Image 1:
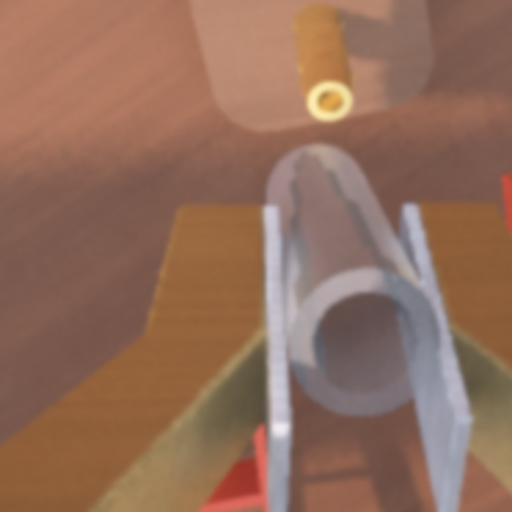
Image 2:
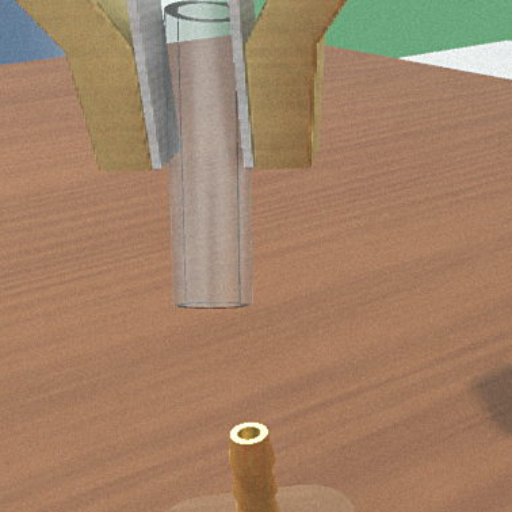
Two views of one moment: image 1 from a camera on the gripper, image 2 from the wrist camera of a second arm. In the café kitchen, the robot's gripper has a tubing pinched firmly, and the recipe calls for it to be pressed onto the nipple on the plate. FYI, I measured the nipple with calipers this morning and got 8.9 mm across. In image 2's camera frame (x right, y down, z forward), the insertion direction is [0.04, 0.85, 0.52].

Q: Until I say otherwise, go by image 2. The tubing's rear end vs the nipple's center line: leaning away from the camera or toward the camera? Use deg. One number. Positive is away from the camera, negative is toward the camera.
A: 19.4
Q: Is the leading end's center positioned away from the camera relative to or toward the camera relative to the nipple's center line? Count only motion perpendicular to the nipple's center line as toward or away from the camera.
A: Away
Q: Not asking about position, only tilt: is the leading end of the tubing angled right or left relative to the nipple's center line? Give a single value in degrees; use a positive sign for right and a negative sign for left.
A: -5.7
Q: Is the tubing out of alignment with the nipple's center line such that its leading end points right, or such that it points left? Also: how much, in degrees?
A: Left, 5.7 deg
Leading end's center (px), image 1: [316, 192]
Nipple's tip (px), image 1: [330, 101]
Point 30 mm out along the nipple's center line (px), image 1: [348, 219]
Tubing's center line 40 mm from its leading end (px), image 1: [355, 312]
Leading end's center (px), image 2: [213, 305]
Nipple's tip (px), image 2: [248, 433]
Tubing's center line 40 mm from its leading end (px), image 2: [207, 56]
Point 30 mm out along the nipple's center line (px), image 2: [232, 284]
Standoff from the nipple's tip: 25.6 mm
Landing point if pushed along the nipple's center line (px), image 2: [228, 429]
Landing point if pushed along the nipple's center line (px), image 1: [305, 95]
